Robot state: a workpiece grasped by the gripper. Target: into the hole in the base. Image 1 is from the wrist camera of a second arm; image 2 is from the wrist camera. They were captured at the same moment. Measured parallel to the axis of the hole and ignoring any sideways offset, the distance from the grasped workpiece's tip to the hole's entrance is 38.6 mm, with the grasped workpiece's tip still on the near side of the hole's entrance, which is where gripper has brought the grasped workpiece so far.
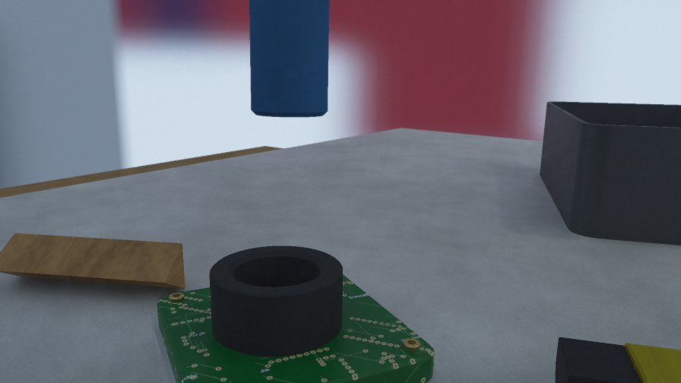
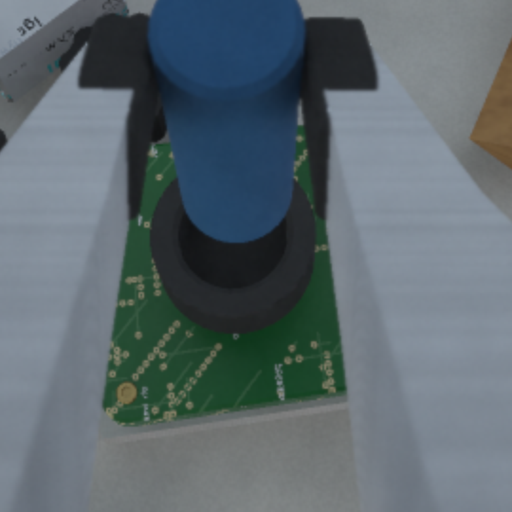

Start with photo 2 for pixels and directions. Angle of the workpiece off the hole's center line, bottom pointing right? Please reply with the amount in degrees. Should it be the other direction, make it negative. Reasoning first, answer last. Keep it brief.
Bottom at (237,189)
50 mm back along its center line: (229,69)
If it were straight, that would be at (219,63)
The difference has a component of 8.6 px right
At about 7.68 px/mm, that's 8.6 / 7.68 = 1.1 mm
Its top leans asin(1.1 / 50) = 1° that way, so its bottom points left
Answer: -1
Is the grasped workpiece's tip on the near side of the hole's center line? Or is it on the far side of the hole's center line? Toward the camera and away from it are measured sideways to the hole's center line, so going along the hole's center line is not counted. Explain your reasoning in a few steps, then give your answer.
Photo 2: bottom at (237,189), hole at (232,231)
Photo 1: bottom at (289,114), hole at (277,267)
Let g be the gap along the axis, d the offset away from photo 2's camera, and s the offset to the right in photo 2
s ≈ 1.9 mm
In photo 2 it looks 6.7 mm out along the axis: 0.29 g + 0.96 d - 0.01 s = 6.7
In photo 1 it looks 37.1 mm out along the axis: 0.93 g - 0.13 d + 0.35 s = 37.1
Solving: g = 38.5 mm, d = -4.6 mm
Answer: Near side
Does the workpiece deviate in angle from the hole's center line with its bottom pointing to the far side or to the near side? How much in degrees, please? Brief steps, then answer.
Bottom at (237,189)
50 mm back along its center line: (229,69)
If it were straight, that would be at (219,63)
The difference has a component of 6.8 px to the near side
At about 6.95 px/mm, that's 6.8 / 6.95 = 1.0 mm
Its top leans asin(1.0 / 50) = 1° that way, so its bottom points to the far side
Answer: 1° to the far side
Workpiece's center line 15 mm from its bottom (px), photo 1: (289,52)
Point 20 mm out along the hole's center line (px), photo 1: (275,191)
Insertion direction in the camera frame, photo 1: [-0.01, 0.97, 0.23]
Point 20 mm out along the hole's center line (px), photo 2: (227,200)
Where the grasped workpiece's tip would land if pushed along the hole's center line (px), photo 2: (245,252)
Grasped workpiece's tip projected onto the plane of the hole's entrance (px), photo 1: (291,261)
